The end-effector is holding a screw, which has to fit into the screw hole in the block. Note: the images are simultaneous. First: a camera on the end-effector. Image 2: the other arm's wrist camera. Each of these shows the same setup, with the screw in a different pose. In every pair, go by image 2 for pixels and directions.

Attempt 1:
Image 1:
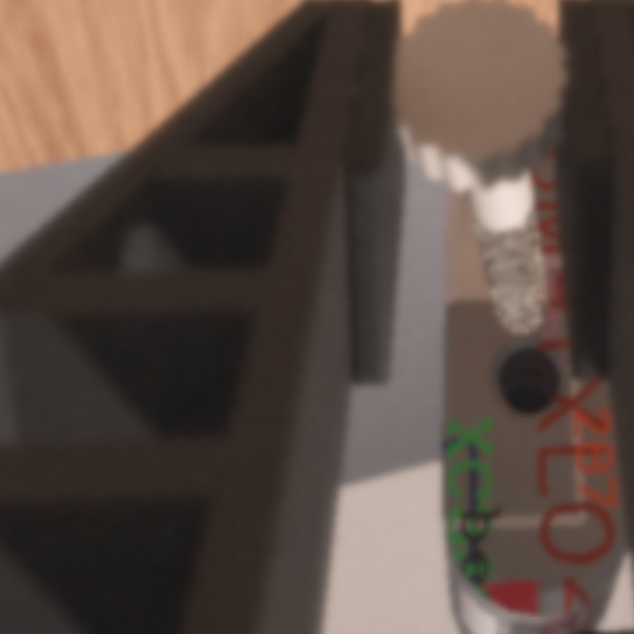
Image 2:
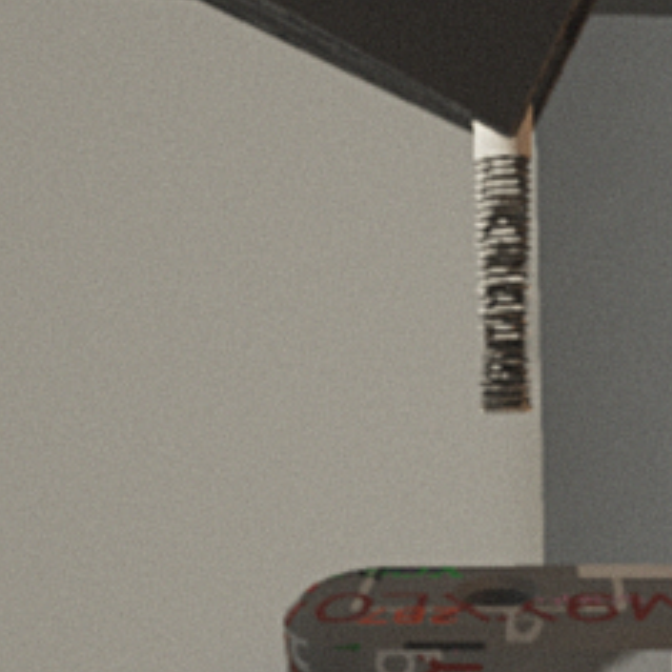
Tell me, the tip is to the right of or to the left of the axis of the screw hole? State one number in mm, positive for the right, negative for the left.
+0.9
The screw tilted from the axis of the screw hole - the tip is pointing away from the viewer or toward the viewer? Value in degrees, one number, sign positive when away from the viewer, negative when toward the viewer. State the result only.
-5
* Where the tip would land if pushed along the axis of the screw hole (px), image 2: [508, 586]

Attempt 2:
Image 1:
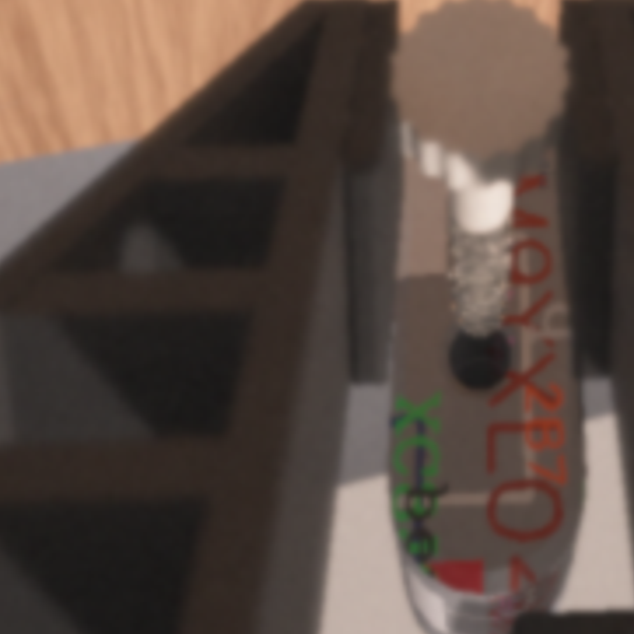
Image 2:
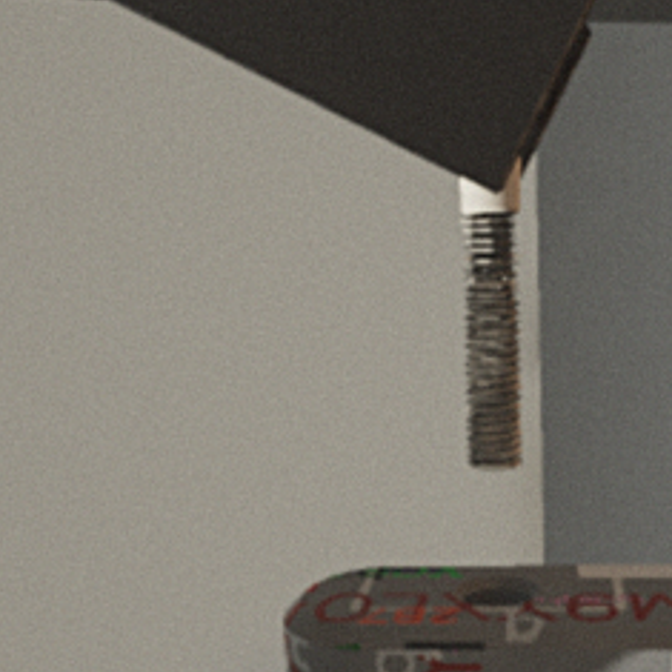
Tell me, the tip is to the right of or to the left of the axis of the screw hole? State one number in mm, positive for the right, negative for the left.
0.0
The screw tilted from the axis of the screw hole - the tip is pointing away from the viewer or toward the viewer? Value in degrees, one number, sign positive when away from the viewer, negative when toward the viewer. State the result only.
0
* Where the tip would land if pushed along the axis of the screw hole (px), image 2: [496, 590]

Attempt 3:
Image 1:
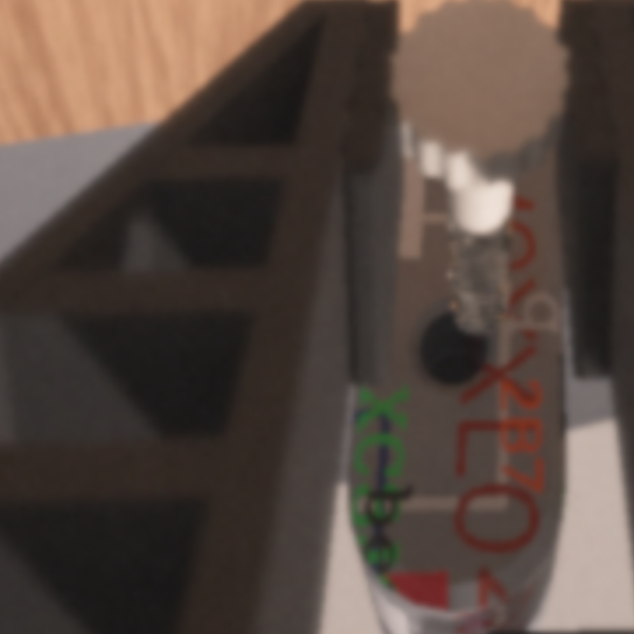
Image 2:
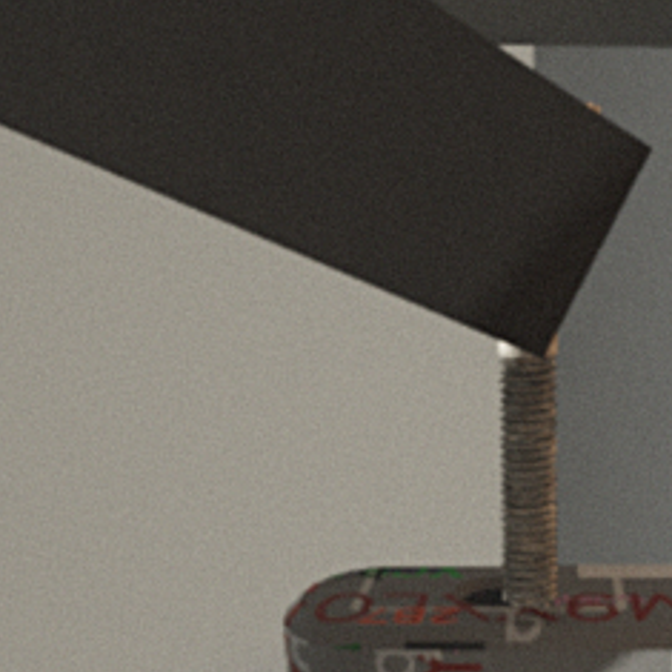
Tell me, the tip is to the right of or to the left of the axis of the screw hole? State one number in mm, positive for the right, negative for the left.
+2.4
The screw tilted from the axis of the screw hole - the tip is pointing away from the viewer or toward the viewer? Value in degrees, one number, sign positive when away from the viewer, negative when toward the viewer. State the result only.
0
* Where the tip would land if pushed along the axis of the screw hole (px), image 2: [530, 599]

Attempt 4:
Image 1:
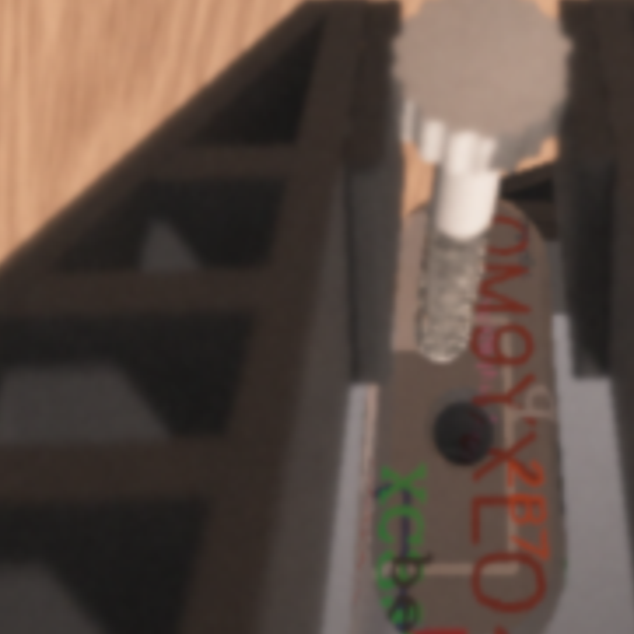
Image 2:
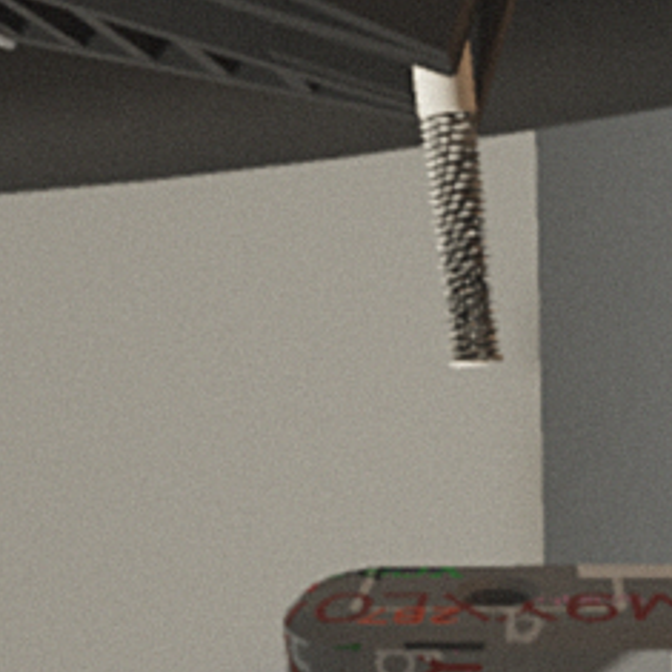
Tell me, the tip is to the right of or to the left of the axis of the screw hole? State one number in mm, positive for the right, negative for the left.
-1.1
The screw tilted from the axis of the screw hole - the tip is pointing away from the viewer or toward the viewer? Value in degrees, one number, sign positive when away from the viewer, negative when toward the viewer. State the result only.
-3
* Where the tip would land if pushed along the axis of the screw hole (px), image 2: [481, 574]

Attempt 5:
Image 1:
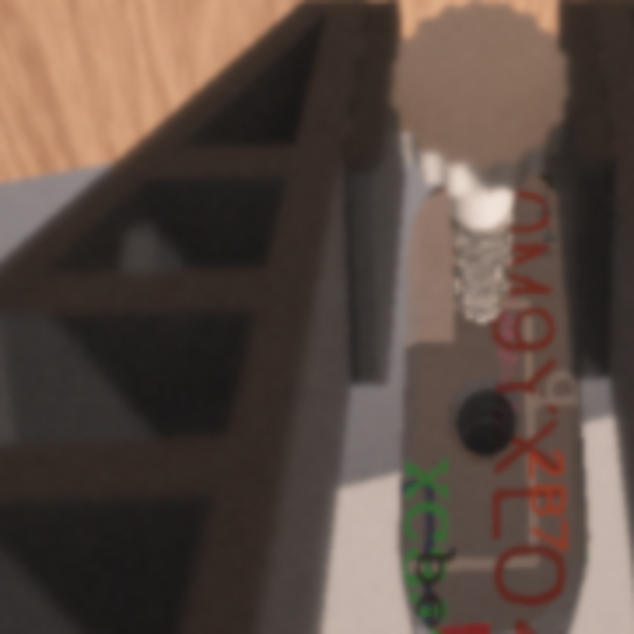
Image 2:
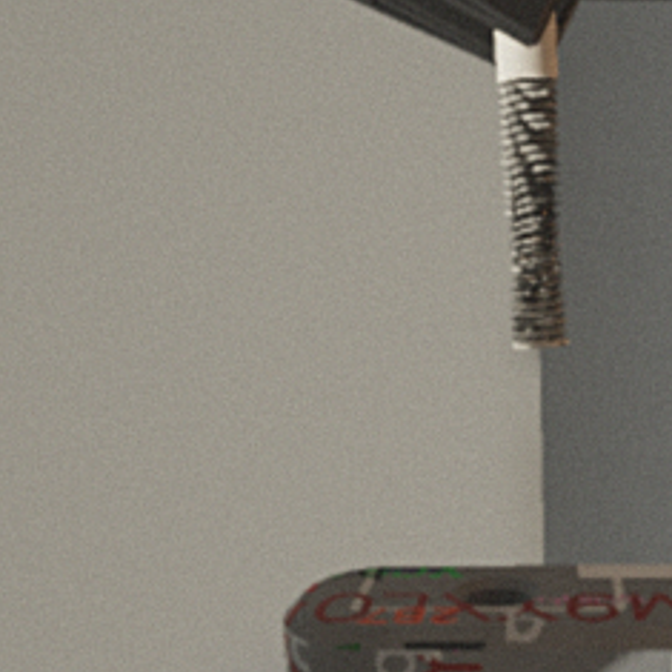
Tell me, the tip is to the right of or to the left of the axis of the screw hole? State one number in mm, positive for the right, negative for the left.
+3.3
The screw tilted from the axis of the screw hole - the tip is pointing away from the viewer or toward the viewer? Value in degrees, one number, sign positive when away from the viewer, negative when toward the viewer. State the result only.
0
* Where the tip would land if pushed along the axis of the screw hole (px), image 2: [542, 589]
